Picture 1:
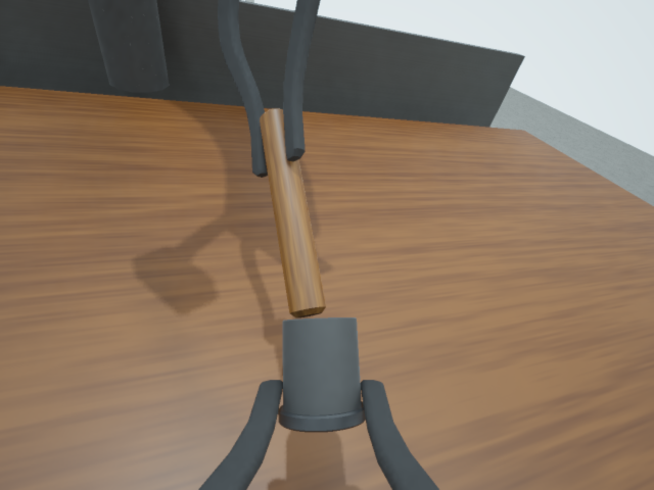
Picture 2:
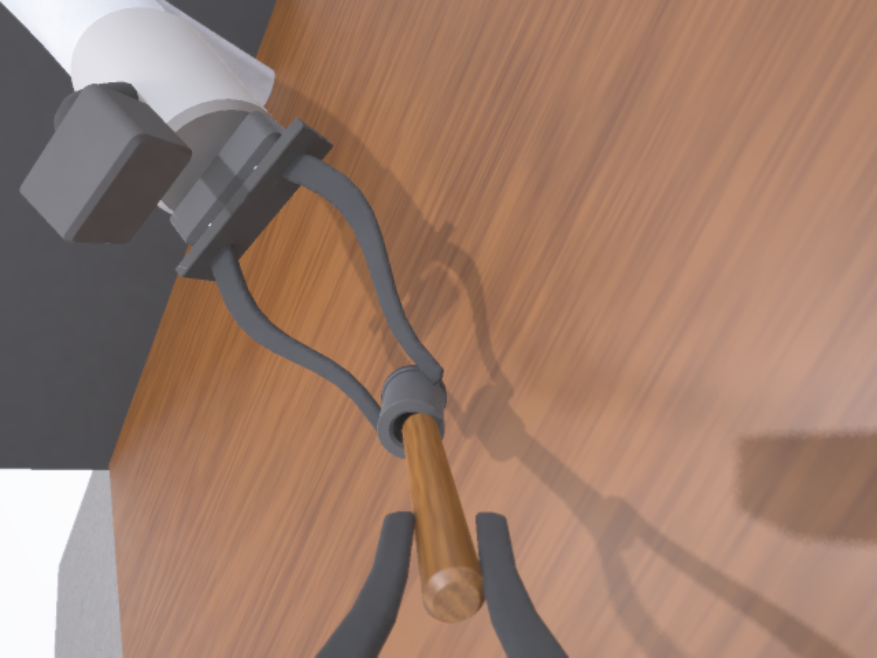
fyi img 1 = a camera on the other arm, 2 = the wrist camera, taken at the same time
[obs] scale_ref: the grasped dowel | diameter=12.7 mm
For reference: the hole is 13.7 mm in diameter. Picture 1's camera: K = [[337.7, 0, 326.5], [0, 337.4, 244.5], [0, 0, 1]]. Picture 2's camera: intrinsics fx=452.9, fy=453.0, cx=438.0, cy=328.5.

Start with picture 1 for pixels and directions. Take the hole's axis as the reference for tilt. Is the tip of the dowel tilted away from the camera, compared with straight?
No

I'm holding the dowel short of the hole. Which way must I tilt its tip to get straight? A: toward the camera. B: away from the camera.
B

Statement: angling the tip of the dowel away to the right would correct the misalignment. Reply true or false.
false

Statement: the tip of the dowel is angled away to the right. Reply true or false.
true

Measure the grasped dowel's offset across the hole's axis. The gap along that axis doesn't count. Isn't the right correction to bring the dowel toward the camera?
Yes
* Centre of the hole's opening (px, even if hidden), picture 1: (319, 318)
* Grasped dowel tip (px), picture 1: (308, 315)
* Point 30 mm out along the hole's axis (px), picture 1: (316, 233)
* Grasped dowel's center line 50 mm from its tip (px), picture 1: (286, 183)
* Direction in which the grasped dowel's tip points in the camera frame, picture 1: [0.18, 0.95, -0.26]
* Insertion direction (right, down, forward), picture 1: [0.04, 0.97, -0.24]
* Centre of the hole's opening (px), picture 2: (410, 430)
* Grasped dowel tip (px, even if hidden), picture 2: (419, 427)
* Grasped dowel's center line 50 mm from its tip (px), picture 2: (436, 509)
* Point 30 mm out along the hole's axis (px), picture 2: (405, 481)
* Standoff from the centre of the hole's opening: 1.3 mm
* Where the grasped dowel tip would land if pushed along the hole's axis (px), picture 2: (419, 426)
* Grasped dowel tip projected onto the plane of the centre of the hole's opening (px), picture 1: (309, 319)
